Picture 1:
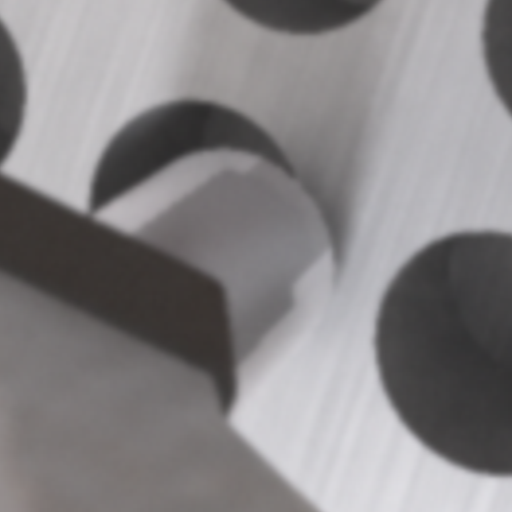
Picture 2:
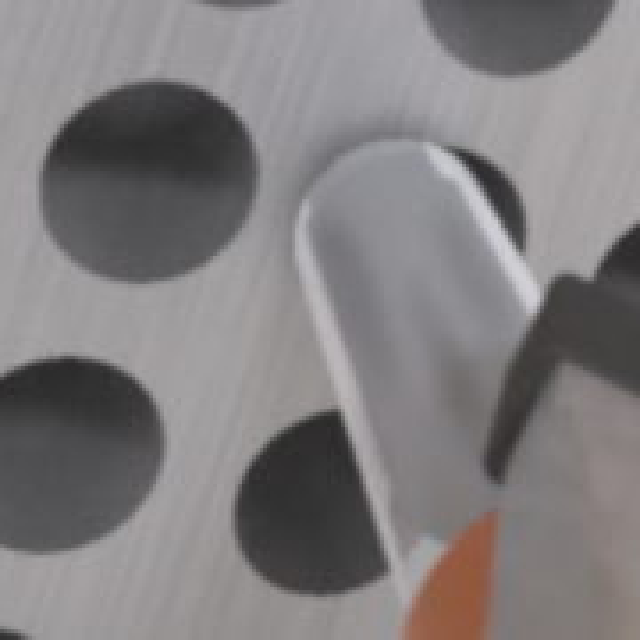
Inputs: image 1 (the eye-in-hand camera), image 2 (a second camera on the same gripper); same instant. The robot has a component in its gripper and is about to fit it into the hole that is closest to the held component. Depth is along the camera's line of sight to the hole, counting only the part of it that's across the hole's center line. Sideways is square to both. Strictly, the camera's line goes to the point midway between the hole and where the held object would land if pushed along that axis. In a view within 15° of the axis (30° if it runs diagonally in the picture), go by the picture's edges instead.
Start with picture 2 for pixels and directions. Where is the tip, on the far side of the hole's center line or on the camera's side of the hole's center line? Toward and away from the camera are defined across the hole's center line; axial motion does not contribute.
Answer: Camera's side
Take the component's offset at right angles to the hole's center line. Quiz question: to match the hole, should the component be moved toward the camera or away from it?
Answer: Away from it
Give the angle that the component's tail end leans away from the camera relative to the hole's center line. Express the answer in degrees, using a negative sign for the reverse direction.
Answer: -3.1
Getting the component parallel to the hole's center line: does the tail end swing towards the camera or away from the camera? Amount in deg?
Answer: 3.1° away
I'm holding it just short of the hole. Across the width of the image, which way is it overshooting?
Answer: To the left.
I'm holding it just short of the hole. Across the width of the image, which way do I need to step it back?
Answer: To the right.
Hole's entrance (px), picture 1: (194, 214)
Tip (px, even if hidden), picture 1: (231, 255)
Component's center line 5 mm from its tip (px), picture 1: (216, 268)
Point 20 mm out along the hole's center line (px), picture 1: (125, 250)
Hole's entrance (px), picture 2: (427, 243)
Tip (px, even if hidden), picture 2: (390, 229)
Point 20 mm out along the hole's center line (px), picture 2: (469, 337)
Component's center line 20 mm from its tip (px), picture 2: (426, 313)
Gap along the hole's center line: 2 mm
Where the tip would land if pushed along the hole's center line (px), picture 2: (386, 220)
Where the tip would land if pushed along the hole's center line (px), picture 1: (238, 251)
